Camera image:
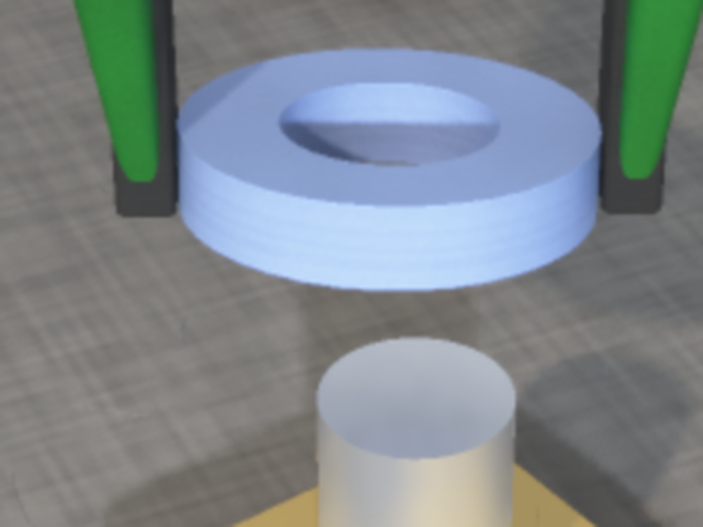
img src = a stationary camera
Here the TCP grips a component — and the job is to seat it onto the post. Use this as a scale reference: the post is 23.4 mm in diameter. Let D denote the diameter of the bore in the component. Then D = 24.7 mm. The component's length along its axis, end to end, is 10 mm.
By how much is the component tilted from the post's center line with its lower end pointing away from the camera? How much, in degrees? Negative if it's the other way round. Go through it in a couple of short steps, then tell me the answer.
If it were straight, the component would be seen about 56° from end-on
It's seen about 67° from end-on
Its rear end leans 67 - 56 = 11° farther from the camera, so its lower end points closer to the camera
So: -11

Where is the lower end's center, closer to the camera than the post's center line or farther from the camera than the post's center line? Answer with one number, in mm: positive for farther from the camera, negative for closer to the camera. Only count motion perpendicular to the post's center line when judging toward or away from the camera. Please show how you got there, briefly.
Lower end at [388, 203], post at [416, 397]
Gap along the axis ≈ 25.7 mm
Pushed straight on, it lands at [387, 384]
Its miss has a component of 12.1 px farther from the camera
Scale that way ≈ 5.17 px/mm
Offset = 12.1 / 5.17 = 2.3 mm
So: 2.3

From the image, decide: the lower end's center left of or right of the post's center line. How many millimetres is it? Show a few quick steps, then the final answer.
Lower end at [388, 203], post at [416, 397]
Gap along the axis ≈ 25.7 mm
Pushed straight on, it lands at [387, 384]
Its miss has a component of 28.8 px left
Scale that way ≈ 8.49 px/mm
Offset = 28.8 / 8.49 = 3.4 mm
So: 3.4 mm left
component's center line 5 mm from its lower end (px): [388, 162]
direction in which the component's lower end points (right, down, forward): [-0.03, 0.89, 0.46]
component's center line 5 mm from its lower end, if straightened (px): [388, 166]
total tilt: 11°
